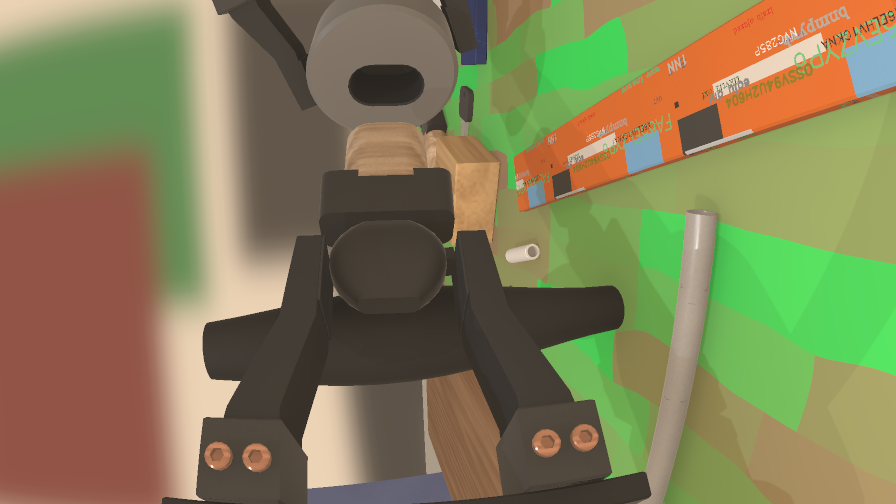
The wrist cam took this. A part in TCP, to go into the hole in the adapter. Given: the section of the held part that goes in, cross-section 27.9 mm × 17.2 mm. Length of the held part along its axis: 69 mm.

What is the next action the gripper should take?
Shift the part 7.3 mm closer to the camera. Then slide it straight in.

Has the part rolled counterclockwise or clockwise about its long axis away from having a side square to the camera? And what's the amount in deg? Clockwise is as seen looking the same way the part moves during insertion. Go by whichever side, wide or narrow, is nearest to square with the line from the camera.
Counterclockwise, 1 degree

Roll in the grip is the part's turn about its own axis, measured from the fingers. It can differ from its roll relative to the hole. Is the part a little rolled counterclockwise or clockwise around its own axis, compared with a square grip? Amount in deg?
0 degrees

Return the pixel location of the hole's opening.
x=386, y=85

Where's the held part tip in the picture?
x=385, y=141

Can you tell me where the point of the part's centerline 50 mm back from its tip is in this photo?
x=387, y=248

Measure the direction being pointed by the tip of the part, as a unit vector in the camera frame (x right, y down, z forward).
[-0.10, -0.77, 0.63]

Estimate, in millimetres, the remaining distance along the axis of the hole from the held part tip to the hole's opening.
26.4 mm

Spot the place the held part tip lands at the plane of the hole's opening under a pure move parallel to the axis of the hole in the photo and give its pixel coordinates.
x=385, y=101

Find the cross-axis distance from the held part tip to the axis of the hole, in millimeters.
7.3 mm
